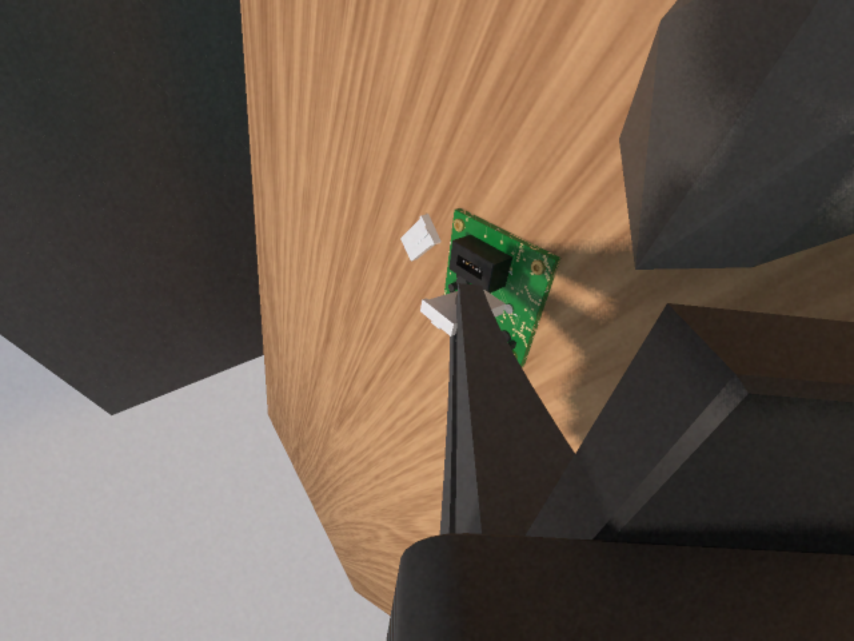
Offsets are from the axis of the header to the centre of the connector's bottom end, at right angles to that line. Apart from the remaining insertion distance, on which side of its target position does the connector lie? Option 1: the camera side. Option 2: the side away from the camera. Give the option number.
1
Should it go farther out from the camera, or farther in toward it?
Farther out from the camera, 16.7 mm.
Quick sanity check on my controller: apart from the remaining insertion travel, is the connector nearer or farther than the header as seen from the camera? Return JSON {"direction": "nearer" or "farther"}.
{"direction": "nearer"}
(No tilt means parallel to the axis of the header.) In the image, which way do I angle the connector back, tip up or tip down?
Tip up
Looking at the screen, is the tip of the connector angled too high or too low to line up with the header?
Too low
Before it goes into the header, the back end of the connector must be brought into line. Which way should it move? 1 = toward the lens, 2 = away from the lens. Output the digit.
2
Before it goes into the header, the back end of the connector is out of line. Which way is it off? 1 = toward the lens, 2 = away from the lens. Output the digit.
1
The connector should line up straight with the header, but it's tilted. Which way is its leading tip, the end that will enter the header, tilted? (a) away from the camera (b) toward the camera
a
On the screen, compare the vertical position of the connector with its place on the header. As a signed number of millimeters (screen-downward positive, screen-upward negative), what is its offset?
+15.4 mm
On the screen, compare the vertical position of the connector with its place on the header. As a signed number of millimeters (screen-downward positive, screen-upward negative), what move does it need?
-15.4 mm
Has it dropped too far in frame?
Yes
